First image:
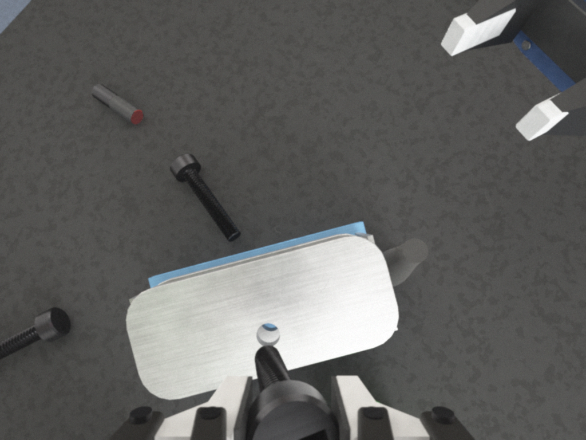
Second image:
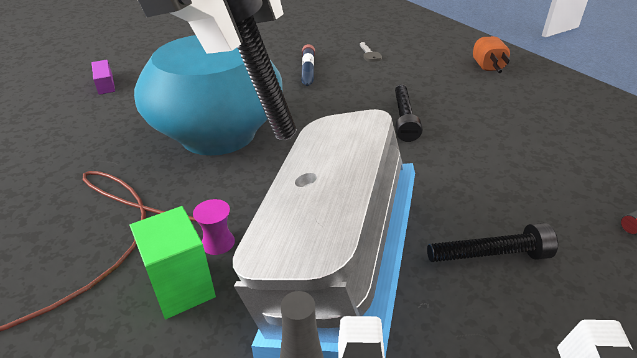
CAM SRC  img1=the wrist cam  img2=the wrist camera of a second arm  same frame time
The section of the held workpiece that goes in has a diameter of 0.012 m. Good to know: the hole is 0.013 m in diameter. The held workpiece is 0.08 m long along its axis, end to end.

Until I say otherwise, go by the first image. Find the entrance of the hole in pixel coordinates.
(268, 335)

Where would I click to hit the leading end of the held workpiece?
(267, 357)

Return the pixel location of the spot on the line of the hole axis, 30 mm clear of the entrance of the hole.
(263, 357)

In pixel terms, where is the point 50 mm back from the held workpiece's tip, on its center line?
(280, 399)

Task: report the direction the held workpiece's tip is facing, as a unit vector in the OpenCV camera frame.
[-0.15, 0.13, 0.98]

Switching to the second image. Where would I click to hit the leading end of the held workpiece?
(285, 133)

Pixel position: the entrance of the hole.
(305, 179)

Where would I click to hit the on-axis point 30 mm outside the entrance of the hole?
(288, 134)

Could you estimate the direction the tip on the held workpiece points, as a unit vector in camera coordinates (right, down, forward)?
[0.25, 0.67, 0.69]

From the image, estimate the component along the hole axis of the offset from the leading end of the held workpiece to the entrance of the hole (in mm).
32 mm

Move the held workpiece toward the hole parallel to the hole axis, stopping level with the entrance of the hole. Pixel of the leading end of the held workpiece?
(304, 181)

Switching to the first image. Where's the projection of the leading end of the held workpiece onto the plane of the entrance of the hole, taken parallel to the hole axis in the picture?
(271, 334)

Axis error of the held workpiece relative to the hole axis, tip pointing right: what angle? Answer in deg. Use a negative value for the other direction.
-7.2

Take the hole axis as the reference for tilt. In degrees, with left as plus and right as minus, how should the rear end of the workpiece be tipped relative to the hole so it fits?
+7.2°

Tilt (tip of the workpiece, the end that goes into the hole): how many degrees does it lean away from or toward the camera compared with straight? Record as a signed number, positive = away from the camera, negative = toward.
9.2°

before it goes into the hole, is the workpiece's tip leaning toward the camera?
no
